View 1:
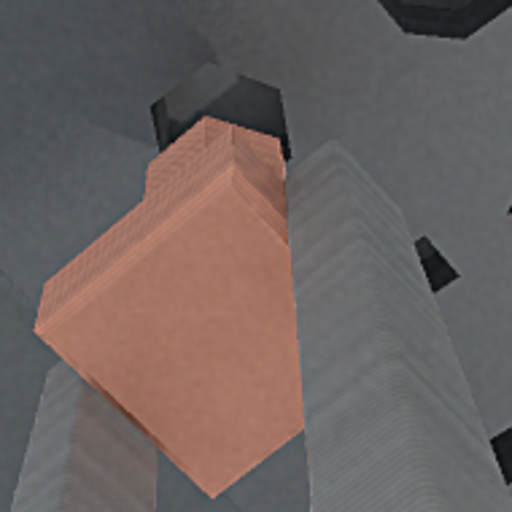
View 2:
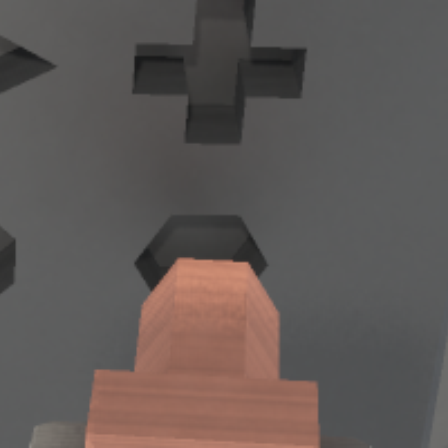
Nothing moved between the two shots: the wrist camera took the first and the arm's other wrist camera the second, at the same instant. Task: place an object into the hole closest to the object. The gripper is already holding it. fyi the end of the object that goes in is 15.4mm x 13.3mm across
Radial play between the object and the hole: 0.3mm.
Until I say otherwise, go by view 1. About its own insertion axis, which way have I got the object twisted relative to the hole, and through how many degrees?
Counterclockwise, through 2 degrees.

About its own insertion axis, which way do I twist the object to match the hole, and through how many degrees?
Clockwise, through 2 degrees.

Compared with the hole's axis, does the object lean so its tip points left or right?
Left

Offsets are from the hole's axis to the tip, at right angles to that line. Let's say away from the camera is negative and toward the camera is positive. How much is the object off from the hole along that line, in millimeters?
-1.1 mm
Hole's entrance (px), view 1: (221, 132)
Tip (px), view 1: (221, 187)
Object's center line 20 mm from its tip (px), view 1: (221, 271)
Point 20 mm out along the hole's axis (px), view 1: (203, 219)
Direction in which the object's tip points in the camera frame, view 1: [-0.01, -0.40, 0.91]
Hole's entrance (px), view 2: (201, 264)
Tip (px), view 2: (210, 309)
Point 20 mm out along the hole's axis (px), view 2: (215, 376)
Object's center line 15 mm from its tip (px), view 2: (205, 399)
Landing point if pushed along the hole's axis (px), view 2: (203, 253)
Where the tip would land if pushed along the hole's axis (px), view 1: (229, 143)
